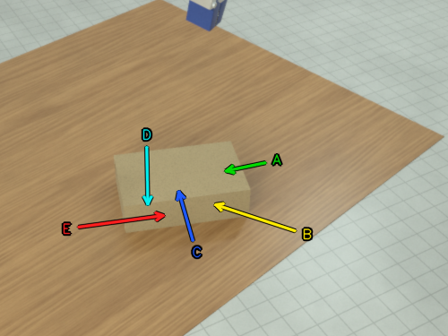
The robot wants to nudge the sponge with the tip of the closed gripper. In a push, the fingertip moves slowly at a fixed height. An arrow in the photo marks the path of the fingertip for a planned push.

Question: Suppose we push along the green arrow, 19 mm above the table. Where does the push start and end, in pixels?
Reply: From (265, 162) to (226, 170)

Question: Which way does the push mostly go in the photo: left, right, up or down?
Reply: left

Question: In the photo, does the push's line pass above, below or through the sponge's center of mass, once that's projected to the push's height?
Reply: Through it

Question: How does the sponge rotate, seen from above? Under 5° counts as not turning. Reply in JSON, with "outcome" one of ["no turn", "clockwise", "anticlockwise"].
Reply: {"outcome": "no turn"}
